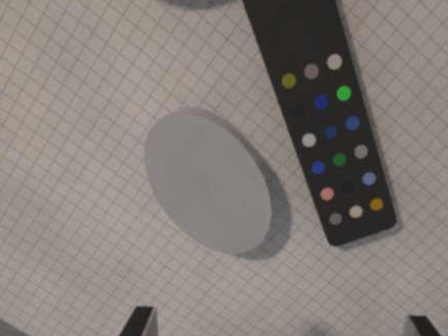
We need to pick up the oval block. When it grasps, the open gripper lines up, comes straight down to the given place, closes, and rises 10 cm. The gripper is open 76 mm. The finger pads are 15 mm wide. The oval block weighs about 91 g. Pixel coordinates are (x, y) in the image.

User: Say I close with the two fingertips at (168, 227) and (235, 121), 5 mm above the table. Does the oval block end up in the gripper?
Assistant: Yes.
